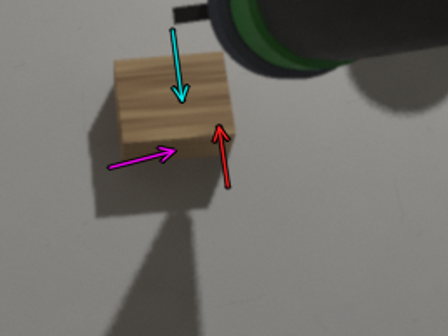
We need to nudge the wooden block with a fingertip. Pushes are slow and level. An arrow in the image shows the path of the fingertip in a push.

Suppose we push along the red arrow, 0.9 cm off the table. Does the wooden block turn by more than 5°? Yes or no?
Yes
